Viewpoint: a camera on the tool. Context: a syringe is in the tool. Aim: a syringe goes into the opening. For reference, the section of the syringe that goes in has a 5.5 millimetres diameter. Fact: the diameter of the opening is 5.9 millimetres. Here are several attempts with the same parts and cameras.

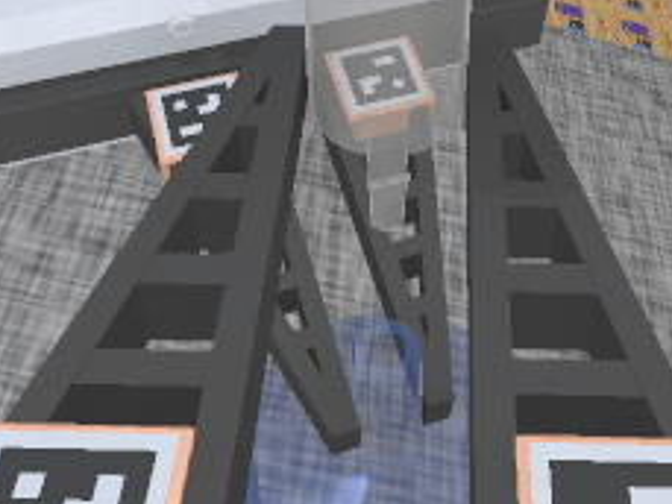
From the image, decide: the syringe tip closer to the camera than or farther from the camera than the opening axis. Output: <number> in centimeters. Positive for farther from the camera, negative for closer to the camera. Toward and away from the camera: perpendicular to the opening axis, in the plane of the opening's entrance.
0.00

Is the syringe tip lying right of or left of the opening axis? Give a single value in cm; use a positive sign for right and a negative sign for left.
0.00

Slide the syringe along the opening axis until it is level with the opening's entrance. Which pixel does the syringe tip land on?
(387, 349)

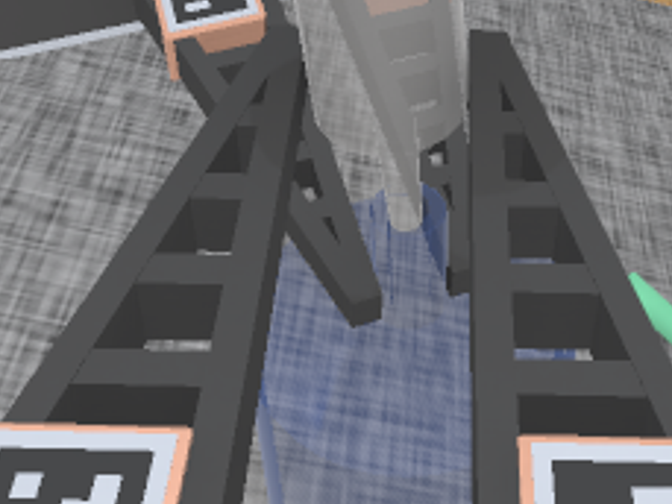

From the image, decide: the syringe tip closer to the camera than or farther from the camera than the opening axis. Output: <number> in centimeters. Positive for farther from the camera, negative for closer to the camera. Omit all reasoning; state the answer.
-0.34

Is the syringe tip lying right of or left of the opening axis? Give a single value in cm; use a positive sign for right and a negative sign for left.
-0.03

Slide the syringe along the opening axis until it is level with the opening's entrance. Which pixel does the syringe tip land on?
(406, 227)
